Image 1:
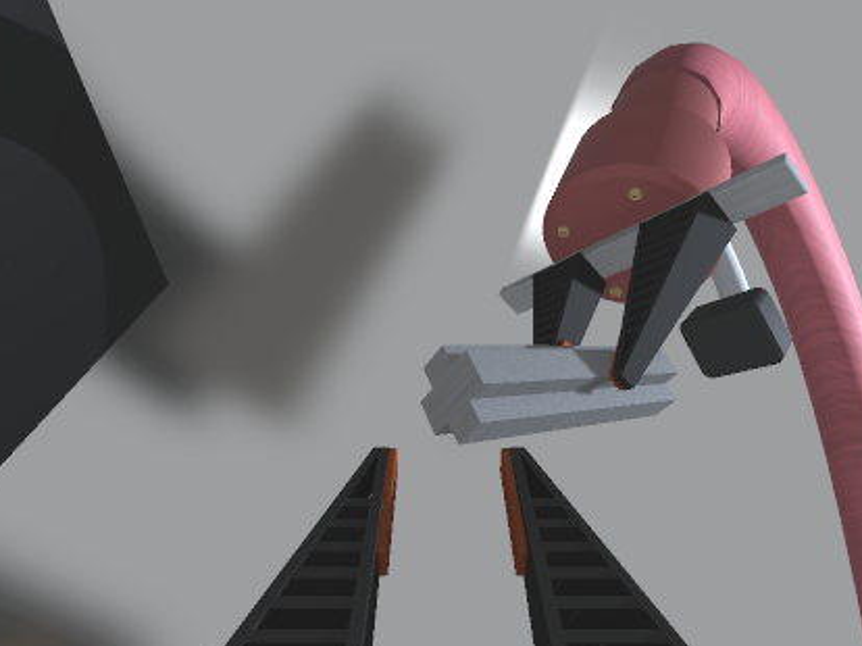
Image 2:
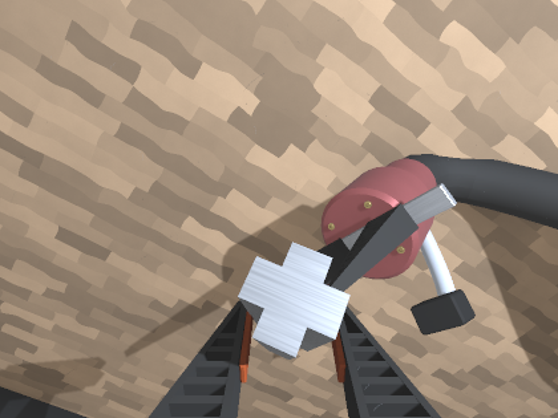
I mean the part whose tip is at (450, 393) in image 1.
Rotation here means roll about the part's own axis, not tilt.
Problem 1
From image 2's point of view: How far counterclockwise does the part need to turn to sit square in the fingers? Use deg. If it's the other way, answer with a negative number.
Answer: 23
